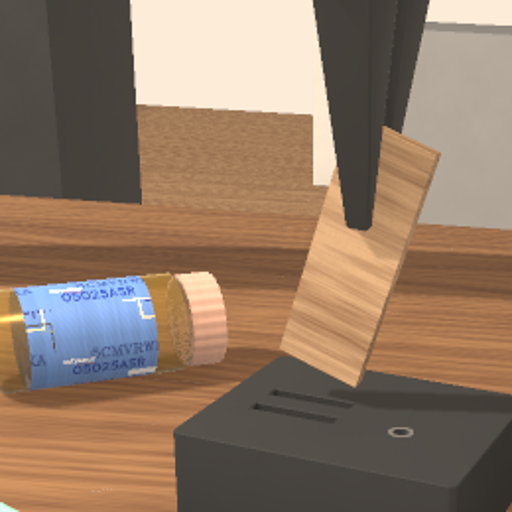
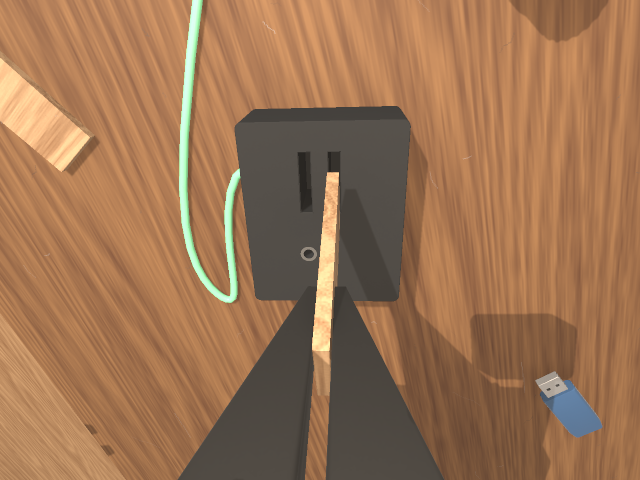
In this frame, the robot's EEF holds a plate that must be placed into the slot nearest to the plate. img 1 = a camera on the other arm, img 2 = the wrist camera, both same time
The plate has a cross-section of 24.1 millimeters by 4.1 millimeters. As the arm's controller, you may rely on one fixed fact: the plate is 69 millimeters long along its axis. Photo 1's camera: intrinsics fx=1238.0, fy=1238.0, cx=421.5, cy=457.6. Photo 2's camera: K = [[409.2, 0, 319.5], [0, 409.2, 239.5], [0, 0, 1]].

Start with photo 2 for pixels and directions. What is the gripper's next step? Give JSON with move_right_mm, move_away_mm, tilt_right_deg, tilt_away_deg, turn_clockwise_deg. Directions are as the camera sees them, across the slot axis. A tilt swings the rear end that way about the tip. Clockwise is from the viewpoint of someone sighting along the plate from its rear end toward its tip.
{"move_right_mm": -0.2, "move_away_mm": -2.4, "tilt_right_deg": 0, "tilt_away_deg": -18, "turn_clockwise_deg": 0}
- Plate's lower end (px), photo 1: x=320, y=366
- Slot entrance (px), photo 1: x=312, y=398
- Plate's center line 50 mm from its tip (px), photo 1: x=373, y=202
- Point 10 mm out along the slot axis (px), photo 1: x=311, y=364
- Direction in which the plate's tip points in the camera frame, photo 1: [-0.32, 0.80, 0.51]
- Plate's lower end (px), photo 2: x=333, y=199
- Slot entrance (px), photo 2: x=334, y=183
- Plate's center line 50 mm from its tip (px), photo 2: x=326, y=312
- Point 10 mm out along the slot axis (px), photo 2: x=333, y=192
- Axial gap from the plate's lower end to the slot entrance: 10.1 mm
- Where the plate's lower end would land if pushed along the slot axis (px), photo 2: x=334, y=189
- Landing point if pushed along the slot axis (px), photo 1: x=319, y=399
